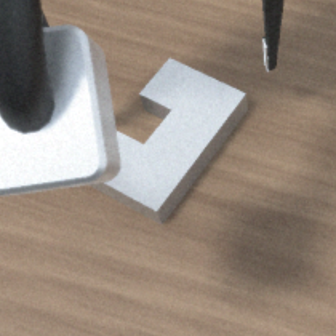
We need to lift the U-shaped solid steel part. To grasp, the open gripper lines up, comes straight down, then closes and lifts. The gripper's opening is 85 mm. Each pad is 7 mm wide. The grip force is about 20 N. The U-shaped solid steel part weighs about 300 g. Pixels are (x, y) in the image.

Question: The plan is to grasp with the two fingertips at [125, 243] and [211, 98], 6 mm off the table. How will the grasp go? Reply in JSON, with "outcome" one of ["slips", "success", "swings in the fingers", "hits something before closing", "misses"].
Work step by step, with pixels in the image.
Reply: Way in: a finger hits the U-shaped solid steel part at [204, 87].
Answer: {"outcome": "hits something before closing"}
